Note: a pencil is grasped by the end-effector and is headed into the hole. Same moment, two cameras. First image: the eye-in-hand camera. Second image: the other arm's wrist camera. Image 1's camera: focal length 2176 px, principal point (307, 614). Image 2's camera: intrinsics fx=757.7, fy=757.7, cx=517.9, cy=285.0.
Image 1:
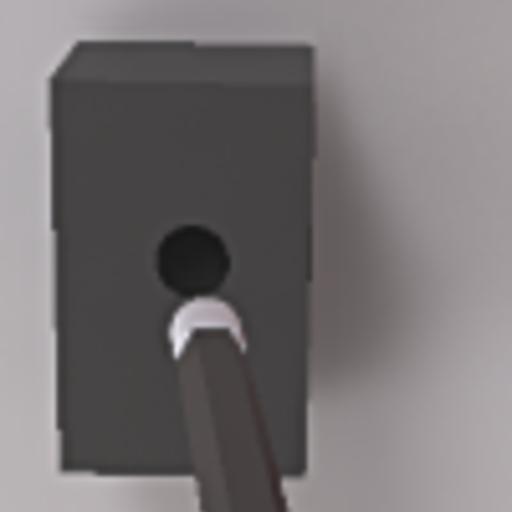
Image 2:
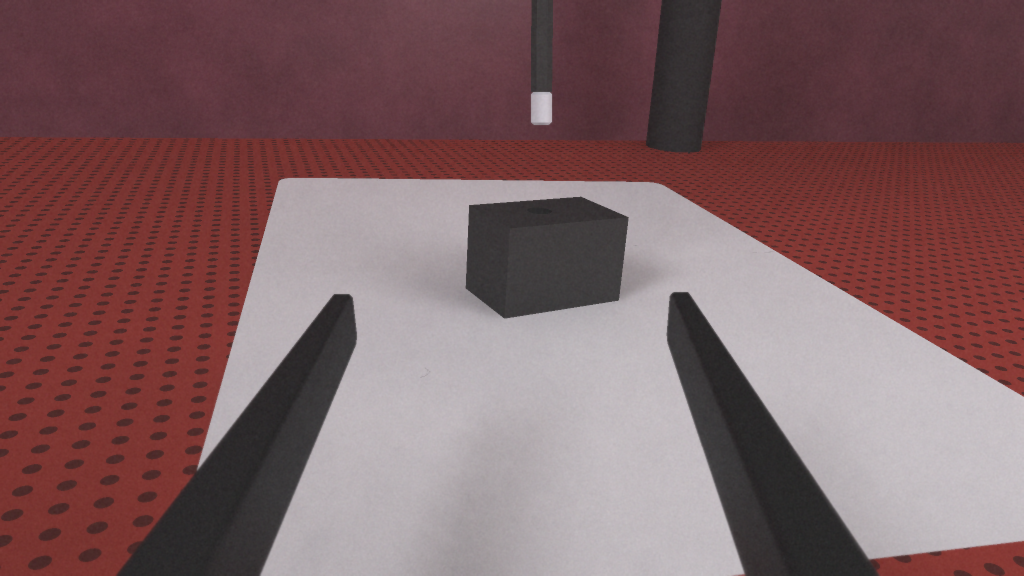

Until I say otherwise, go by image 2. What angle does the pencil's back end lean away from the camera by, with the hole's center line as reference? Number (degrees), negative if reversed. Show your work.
If it were straight, the pencil would be seen about 82° from end-on
It's seen about 87° from end-on
Its back end leans 87 - 82 = 5° away from the camera, so its leading end points toward the camera
Answer: +5
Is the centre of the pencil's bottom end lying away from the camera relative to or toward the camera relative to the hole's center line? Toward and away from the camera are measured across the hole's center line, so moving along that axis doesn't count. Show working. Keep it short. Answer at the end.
Image 2: leading end at (541, 124), hole at (539, 210)
Image 1: leading end at (205, 329), hole at (192, 261)
Let g be the gap along the axis, d the offset away from image 2's camera, and s the offset to the right in image 2
s ≈ -2.0 mm
In image 2 it looks 36.3 mm out along the axis: 0.97 g + 0.25 d = 36.3
In image 1 it looks 3.8 mm across the axis (right is positive): 0.95 d - 0.3 s = 3.8
Solving: g = 36.6 mm, d = 3.4 mm
Answer: away
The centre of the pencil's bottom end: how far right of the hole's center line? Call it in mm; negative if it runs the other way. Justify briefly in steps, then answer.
Leading end at (541, 124), hole at (539, 210)
Gap along the axis ≈ 36.6 mm
Pushed straight in, it lands at (535, 208)
Its miss has a component of 4.5 px left
Scale that way ≈ 2.28 px/mm
Offset = 4.5 / 2.28 = 2.0 mm
Answer: -2.0
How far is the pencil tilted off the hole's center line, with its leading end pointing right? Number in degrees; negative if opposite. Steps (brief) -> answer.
Leading end at (541, 124)
30 mm back along its center line: (541, 50)
If it were straight, that would be at (546, 50)
The difference has a component of 4.8 px left
At about 2.43 px/mm, that's 4.8 / 2.43 = 2.0 mm
Its back end leans asin(2.0 / 30) = 4° that way, so its leading end points right
Answer: +4
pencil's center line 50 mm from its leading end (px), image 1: (231, 447)
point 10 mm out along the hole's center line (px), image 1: (188, 278)
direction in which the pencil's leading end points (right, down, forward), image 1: [-0.10, -0.38, 0.92]
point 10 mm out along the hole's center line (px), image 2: (541, 188)
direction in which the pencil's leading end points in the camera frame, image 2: [0.00, 0.96, 0.26]
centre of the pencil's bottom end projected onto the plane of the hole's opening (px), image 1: (219, 263)
